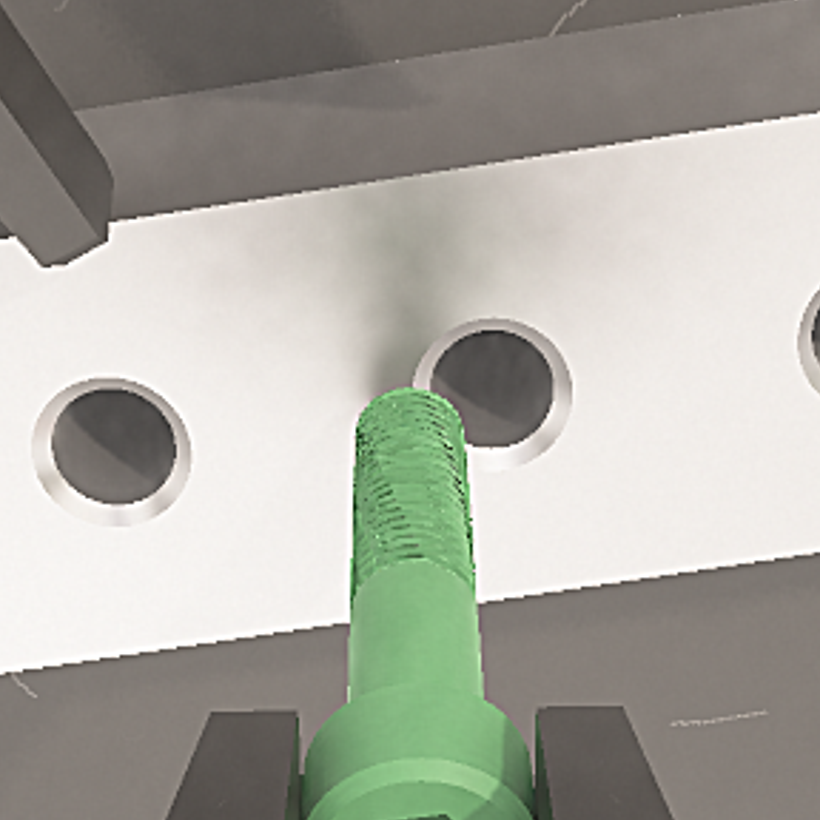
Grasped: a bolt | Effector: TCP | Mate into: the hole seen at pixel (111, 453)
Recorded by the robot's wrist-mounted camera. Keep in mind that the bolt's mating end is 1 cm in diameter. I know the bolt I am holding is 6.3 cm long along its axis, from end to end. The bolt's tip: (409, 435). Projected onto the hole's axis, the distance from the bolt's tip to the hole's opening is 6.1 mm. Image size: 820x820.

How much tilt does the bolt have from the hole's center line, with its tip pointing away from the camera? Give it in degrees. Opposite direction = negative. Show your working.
Tip at (409, 435)
50 mm back along its center line: (417, 753)
If it were straight, that would be at (411, 687)
The difference has a component of 66.1 px farther from the camera
At about 13.17 px/mm, that's 66.1 / 13.17 = 5.0 mm
Its rear end leans asin(5.0 / 50) = 6° that way, so its tip points closer to the camera
Answer: -6
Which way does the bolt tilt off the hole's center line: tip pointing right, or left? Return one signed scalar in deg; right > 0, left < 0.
-2
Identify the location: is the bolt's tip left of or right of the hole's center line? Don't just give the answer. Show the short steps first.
Tip at (409, 435), hole at (111, 453)
Gap along the axis ≈ 6.1 mm
Pushed straight in, it lands at (409, 413)
Its miss has a component of 285.6 px right
Scale that way ≈ 10.96 px/mm
Offset = 285.6 / 10.96 = 26.1 mm
Answer: Right
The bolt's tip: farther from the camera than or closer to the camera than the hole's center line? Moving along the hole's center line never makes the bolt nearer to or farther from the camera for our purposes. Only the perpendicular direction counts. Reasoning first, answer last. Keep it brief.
Tip at (409, 435), hole at (111, 453)
Gap along the axis ≈ 6.1 mm
Pushed straight in, it lands at (409, 413)
Its miss has a component of 95.5 px closer to the camera
Scale that way ≈ 10.25 px/mm
Offset = 95.5 / 10.25 = 9.3 mm
Answer: Closer
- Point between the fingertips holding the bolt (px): (418, 813)
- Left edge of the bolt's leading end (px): (356, 426)
